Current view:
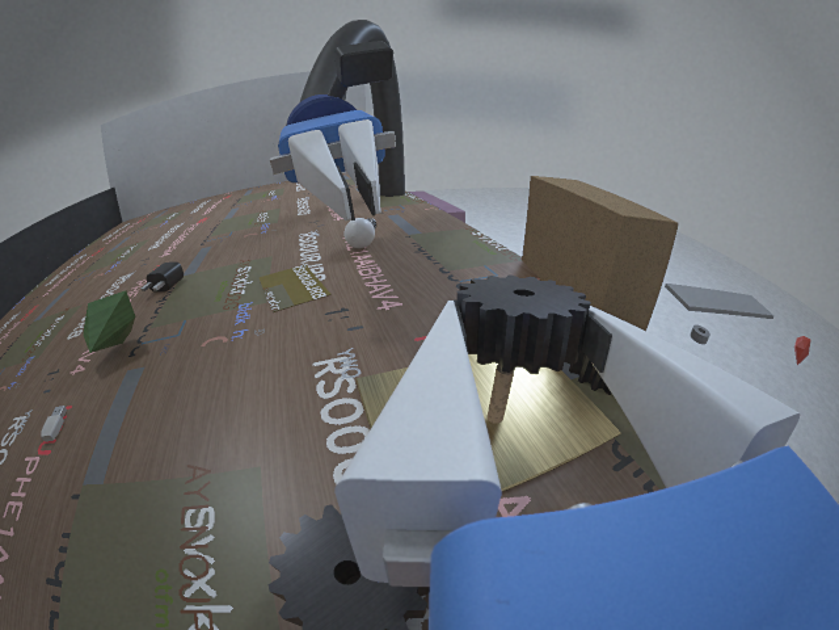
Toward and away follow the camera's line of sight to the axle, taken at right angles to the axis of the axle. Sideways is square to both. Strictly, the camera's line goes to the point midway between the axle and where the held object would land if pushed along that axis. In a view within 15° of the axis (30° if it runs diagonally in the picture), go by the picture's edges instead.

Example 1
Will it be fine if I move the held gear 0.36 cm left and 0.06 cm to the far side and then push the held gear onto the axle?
No. Tilt the held gear's top 4° right and 9° to the near side, pivoting on its lower end. Then make that move, and push it straight on.
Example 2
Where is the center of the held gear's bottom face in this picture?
(519, 341)
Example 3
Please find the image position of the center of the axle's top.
(505, 368)
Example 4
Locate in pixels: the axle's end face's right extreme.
(514, 370)
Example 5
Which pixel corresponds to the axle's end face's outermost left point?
(496, 366)
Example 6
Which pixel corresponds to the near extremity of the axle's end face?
(504, 374)
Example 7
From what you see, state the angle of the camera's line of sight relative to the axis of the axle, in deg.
51
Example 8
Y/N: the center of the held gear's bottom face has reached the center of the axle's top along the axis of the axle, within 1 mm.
no
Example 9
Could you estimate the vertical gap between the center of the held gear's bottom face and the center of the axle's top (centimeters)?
1.66
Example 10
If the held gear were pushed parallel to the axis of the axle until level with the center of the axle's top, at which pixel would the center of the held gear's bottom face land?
(512, 370)
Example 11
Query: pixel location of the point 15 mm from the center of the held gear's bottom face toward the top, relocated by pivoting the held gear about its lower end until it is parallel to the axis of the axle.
(524, 310)
